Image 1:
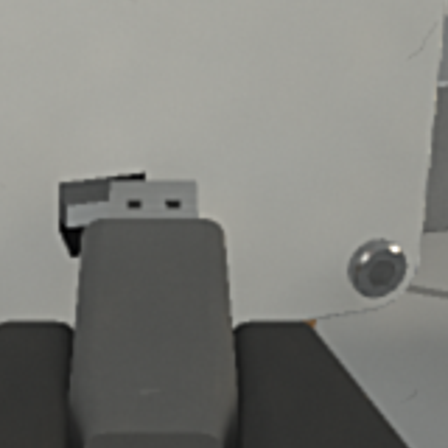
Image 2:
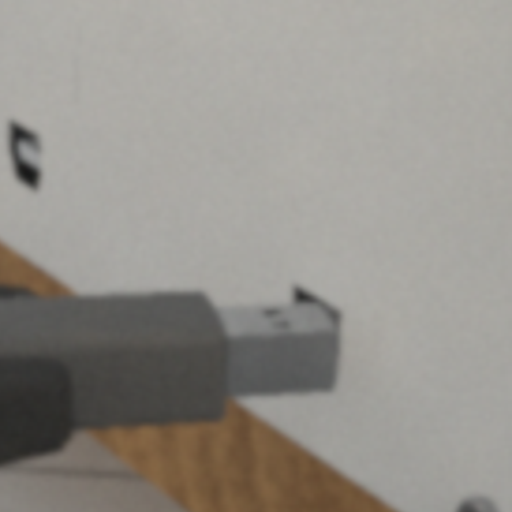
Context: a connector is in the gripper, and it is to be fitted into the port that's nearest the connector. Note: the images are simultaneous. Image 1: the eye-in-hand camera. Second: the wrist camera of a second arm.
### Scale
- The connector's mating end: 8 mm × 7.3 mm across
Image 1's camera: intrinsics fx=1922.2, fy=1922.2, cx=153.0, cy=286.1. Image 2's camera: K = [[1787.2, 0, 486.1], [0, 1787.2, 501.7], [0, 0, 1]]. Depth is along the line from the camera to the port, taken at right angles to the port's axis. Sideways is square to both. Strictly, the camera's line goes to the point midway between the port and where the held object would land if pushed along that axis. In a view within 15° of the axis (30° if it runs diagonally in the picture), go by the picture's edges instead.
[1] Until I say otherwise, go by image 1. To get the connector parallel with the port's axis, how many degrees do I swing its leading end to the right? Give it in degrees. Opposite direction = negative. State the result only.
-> -16
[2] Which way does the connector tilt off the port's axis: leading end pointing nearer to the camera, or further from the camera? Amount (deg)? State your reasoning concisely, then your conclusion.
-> Leading end at (153, 215)
30 mm back along its center line: (153, 367)
If it were straight, that would be at (284, 363)
The difference has a component of 67.8 px nearer to the camera
At about 9.94 px/mm, that's 67.8 / 9.94 = 6.8 mm
Its back end leans asin(6.8 / 30) = 13° that way, so its leading end points further from the camera
Answer: Further, 13°
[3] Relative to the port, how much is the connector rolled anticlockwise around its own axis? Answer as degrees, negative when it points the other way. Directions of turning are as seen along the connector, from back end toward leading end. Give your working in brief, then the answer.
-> Across its leading end, its midline runs from (110, 215) to (196, 215)
Matched to the port, that would run from (110, 214) to (196, 216)
So it's rolled about 2° anticlockwise
Answer: 2
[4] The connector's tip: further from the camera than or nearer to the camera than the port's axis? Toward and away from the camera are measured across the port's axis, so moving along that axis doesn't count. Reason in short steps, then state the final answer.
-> Image 1: leading end at (153, 215), port at (101, 216)
Image 2: leading end at (329, 349), port at (316, 332)
Let g be the gap along the axis, d the offset away from image 1's camera, and s the offset to the right in image 1
s ≈ 3.7 mm
In image 1 it looks 3.0 mm out along the axis: 0.52 g + 0.85 d - 0.02 s = 3.0
In image 2 it looks -0.9 mm out along the axis: 0.84 g - 0.09 d - 0.53 s = -0.9
Solving: g = 1.5 mm, d = 2.7 mm
Answer: Further
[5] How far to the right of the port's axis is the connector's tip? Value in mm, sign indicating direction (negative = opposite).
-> 3.7
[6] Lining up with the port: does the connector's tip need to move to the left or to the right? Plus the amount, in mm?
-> Left, 3.7 mm
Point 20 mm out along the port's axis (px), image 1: (179, 310)
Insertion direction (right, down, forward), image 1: [-0.35, -0.43, 0.83]
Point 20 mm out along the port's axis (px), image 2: (151, 371)
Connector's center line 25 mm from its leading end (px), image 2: (86, 362)
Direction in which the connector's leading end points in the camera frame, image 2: [0.94, -0.08, 0.33]
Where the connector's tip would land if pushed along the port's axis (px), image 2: (341, 346)
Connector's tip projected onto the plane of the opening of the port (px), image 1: (147, 208)
